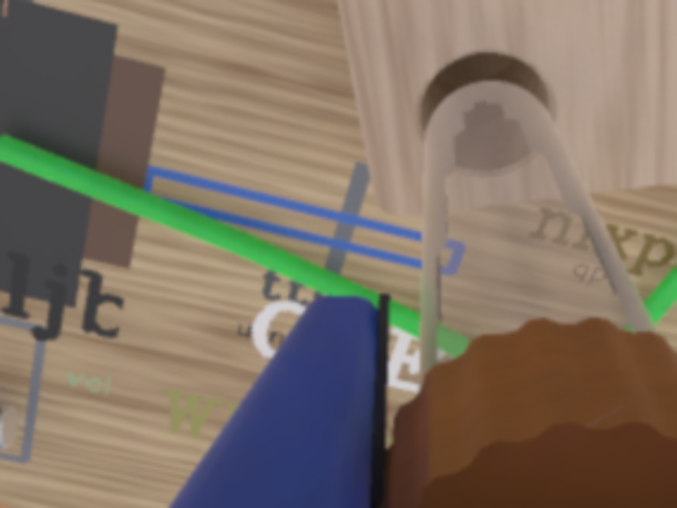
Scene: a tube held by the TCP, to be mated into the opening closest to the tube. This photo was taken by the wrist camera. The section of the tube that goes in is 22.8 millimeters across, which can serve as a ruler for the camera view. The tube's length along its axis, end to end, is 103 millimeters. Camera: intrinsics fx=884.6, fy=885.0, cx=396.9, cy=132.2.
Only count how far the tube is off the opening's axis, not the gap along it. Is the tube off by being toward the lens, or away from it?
Toward the lens, 1 mm.
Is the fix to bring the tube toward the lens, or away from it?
Away from the lens, 1 mm.
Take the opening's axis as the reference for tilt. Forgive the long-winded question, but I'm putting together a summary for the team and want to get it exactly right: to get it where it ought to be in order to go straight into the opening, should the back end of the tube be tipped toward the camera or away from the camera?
Away
